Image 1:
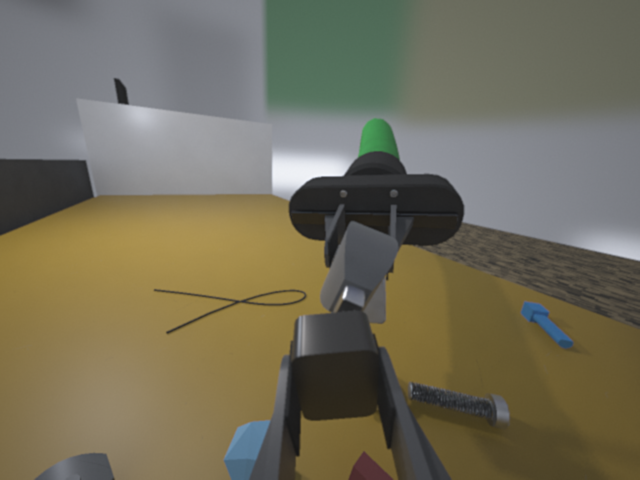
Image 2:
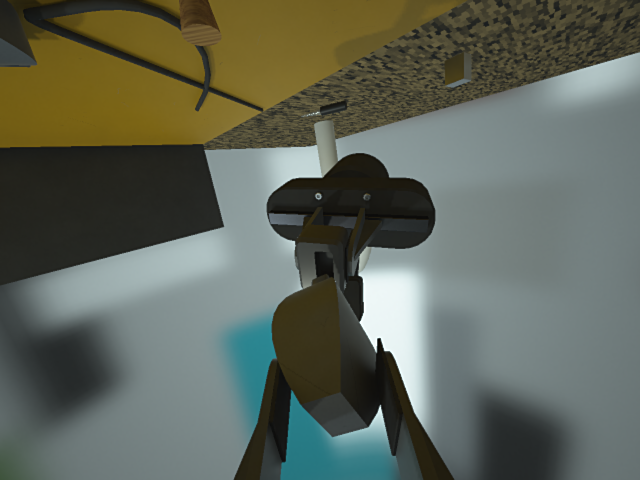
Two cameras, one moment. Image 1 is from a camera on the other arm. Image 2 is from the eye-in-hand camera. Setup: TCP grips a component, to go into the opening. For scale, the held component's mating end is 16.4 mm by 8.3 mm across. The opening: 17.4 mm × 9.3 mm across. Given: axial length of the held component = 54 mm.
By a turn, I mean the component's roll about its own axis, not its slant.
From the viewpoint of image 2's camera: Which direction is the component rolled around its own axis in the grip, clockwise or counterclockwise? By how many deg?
Counterclockwise, 22.6°
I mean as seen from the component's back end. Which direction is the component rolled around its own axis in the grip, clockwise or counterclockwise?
Counterclockwise
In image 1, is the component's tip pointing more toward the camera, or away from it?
Toward
